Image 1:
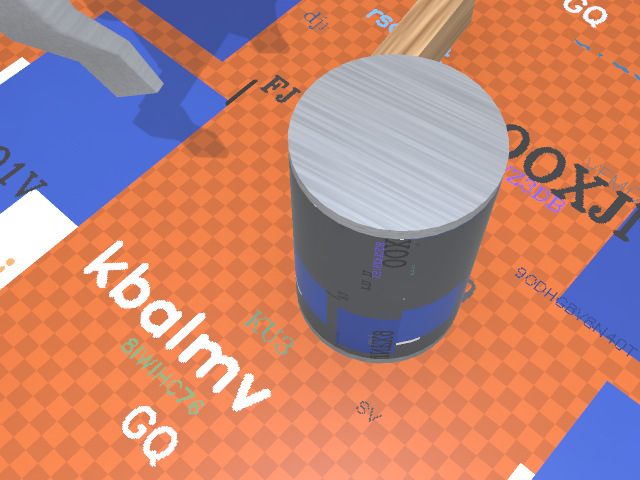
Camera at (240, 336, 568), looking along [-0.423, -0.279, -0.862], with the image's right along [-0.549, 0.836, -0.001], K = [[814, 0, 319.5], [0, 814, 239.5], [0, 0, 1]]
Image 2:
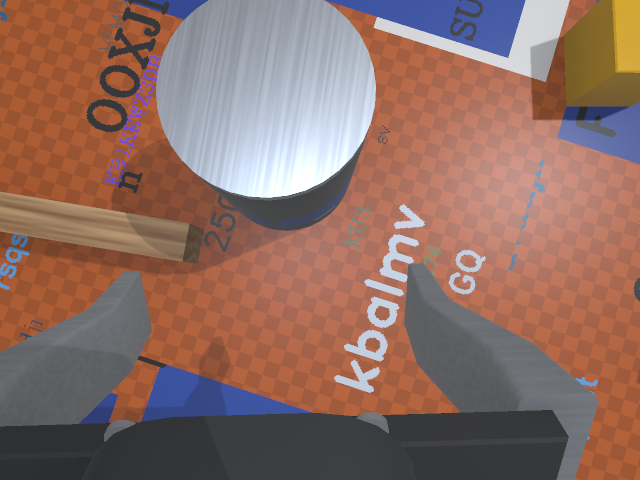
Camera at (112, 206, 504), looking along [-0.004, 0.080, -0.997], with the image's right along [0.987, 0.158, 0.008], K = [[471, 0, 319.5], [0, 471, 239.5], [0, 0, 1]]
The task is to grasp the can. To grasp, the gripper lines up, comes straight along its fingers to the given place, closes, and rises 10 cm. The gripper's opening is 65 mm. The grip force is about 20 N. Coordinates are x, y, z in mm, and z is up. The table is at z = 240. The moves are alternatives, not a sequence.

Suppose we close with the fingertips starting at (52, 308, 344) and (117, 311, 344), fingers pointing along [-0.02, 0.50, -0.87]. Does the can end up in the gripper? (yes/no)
no

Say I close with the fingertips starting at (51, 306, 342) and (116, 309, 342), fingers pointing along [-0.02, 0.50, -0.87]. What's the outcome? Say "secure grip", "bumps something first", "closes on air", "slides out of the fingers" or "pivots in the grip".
slides out of the fingers
